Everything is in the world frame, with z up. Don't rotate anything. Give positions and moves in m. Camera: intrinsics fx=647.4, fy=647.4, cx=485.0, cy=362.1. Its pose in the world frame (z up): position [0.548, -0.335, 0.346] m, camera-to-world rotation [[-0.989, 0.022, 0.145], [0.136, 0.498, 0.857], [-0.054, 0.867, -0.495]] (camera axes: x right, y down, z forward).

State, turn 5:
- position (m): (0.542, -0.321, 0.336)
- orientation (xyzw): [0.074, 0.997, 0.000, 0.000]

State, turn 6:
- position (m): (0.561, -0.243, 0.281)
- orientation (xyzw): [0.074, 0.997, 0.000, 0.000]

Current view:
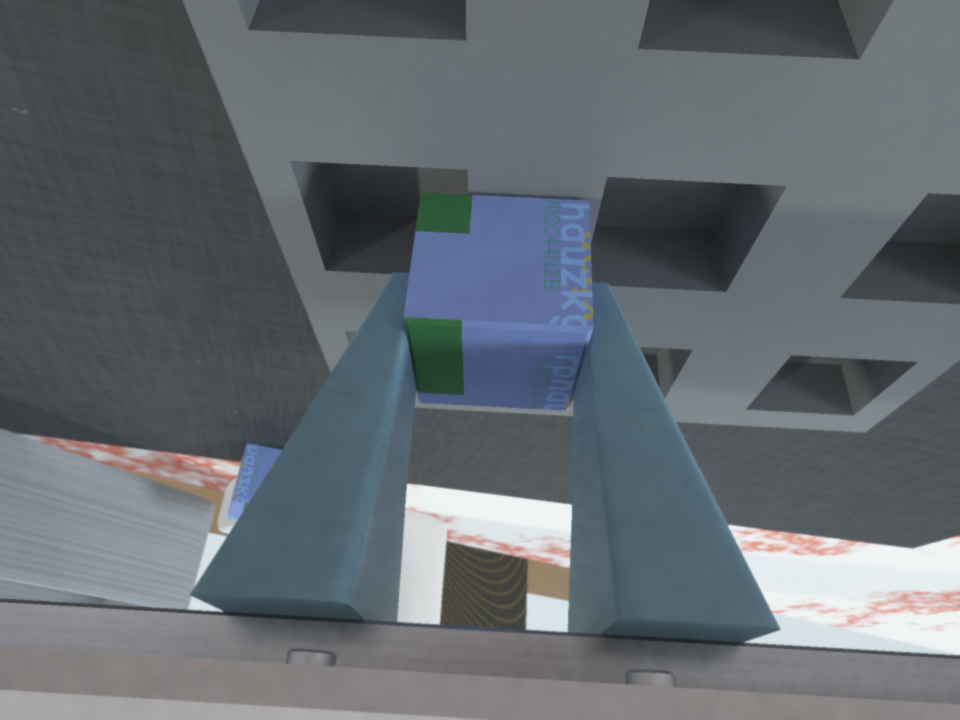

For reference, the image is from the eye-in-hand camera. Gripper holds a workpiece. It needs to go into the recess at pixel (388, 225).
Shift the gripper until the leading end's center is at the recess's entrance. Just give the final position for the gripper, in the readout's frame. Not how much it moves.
(0.580, -0.250, 0.281)

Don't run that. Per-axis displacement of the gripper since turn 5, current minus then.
(0.019, 0.078, -0.055)

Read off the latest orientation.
[0.074, 0.997, 0.000, 0.000]
